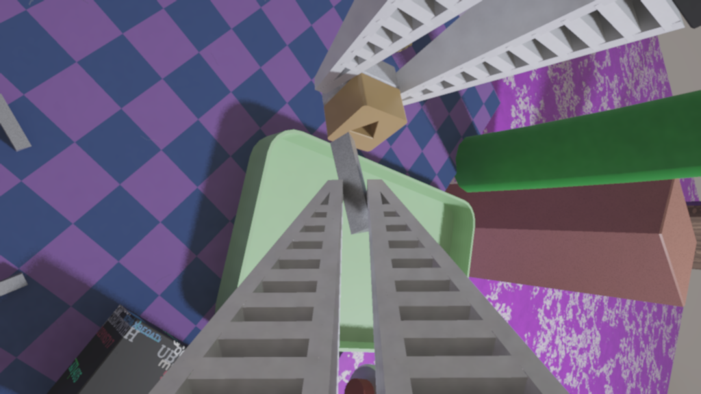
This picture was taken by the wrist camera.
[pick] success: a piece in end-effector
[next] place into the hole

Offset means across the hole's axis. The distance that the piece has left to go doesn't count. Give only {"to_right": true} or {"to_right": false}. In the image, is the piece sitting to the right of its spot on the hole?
{"to_right": false}
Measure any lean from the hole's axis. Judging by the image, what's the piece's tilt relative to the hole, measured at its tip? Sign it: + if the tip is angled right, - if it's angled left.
-4°
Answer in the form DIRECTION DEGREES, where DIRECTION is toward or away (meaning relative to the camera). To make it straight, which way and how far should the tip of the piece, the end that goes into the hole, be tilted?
away 11
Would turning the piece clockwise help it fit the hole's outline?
Yes.
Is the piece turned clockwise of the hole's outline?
No.
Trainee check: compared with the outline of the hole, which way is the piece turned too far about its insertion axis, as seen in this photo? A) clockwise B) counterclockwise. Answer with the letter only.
B
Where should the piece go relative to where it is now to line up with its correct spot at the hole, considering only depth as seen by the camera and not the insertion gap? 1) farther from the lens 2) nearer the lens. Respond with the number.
1
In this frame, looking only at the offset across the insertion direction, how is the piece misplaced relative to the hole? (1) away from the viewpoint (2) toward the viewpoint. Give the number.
2
